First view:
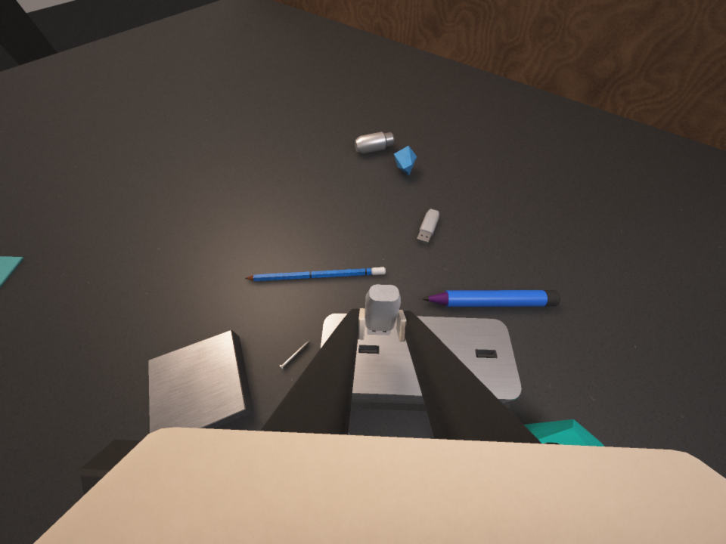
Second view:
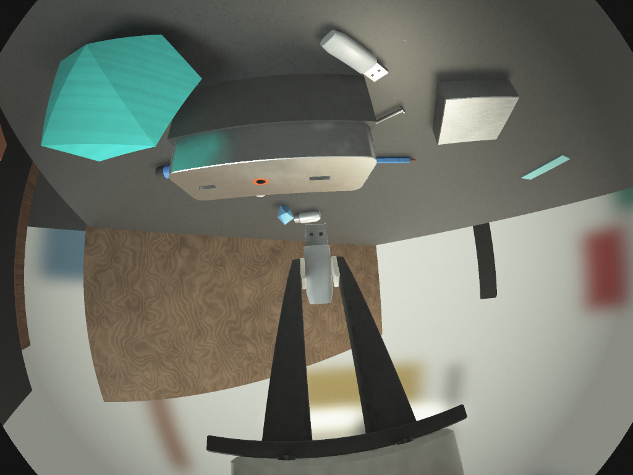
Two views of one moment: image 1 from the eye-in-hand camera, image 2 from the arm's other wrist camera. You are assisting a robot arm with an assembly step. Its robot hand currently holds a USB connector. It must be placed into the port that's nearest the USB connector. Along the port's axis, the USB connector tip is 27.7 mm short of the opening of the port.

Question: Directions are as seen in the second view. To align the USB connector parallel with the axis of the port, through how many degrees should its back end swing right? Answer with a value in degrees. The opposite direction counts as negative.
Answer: 0

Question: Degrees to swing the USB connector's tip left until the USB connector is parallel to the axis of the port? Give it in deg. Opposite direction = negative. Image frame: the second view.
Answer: 0

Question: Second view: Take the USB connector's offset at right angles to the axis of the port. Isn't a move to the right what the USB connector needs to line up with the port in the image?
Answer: Yes

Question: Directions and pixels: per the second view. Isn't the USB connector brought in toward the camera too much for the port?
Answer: No
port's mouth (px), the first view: [368, 349]
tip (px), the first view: [378, 330]
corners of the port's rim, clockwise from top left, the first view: [358, 344], [379, 345], [379, 353], [358, 353]
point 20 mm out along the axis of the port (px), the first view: [369, 338]
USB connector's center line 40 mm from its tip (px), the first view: [383, 296]
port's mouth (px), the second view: [320, 178]
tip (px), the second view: [315, 224]
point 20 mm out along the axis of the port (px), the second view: [322, 210]
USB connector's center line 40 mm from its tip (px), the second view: [319, 296]
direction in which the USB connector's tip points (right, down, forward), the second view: [-0.06, -0.98, 0.17]
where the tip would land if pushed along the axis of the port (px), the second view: [312, 179]
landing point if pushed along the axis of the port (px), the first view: [376, 346]
